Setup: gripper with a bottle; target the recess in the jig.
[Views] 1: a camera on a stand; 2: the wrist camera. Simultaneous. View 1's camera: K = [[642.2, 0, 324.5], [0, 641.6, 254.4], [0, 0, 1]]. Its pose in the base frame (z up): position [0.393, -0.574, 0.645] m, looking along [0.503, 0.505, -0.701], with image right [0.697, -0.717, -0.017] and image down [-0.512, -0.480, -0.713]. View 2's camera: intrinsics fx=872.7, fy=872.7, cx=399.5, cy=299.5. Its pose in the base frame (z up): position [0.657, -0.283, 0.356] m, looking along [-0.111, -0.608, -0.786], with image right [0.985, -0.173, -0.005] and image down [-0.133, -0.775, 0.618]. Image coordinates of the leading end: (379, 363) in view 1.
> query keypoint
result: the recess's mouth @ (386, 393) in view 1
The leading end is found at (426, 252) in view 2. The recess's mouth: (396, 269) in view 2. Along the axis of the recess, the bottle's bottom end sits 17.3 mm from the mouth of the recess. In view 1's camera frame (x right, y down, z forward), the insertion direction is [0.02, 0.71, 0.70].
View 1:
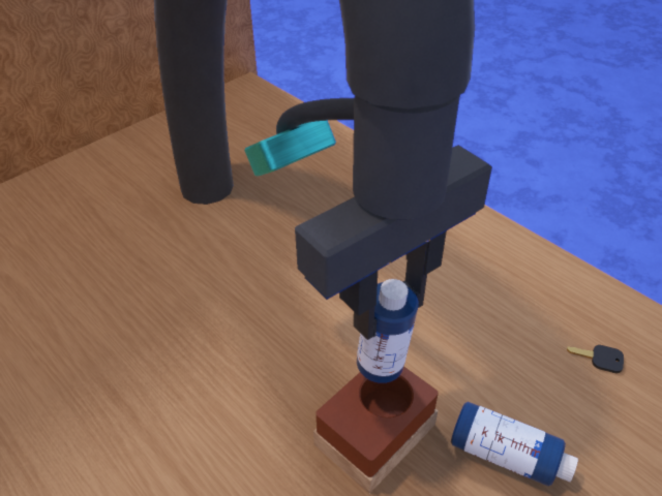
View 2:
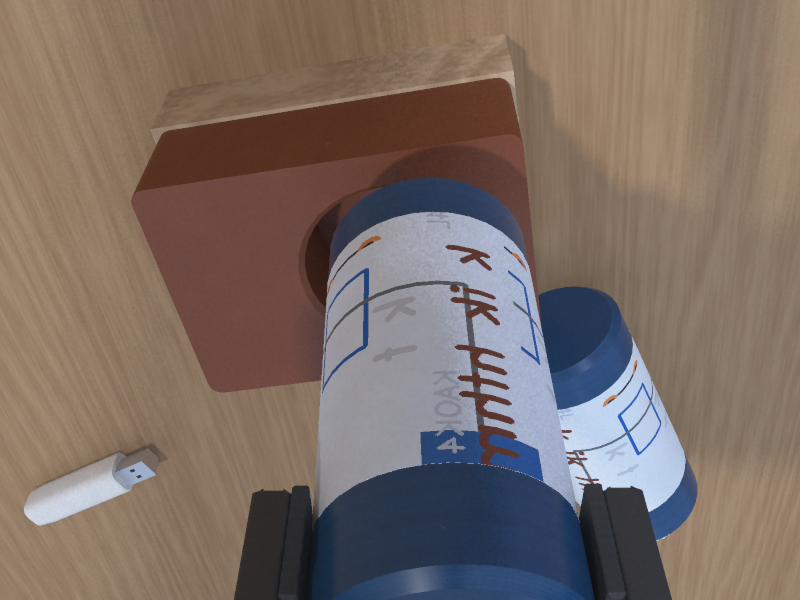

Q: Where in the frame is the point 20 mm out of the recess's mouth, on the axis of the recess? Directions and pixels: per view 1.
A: (387, 379)
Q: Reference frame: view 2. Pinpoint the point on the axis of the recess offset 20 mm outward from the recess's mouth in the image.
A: (395, 325)
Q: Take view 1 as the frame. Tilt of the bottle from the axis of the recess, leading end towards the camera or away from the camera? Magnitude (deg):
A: Away, 2.1 degrees
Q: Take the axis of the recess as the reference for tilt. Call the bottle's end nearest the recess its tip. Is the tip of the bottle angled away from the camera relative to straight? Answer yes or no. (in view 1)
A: yes
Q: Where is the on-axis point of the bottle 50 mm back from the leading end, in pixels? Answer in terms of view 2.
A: (439, 452)
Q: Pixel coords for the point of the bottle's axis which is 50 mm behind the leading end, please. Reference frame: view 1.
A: (386, 327)
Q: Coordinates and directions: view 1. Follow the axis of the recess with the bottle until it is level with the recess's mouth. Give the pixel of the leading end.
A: (378, 376)
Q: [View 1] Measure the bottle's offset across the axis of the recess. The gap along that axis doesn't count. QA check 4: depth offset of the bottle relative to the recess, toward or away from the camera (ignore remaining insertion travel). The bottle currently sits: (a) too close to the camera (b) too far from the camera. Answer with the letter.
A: b
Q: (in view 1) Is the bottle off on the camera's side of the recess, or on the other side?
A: the other side
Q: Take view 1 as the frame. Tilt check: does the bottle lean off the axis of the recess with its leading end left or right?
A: Left
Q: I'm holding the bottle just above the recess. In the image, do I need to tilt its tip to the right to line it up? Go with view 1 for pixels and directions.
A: Yes
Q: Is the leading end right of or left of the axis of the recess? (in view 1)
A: Left
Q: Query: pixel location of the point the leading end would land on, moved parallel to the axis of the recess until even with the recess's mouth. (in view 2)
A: (425, 206)
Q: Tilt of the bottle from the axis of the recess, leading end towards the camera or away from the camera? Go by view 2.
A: Towards
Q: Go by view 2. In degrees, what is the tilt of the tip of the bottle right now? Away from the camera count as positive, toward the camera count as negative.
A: -4.3°
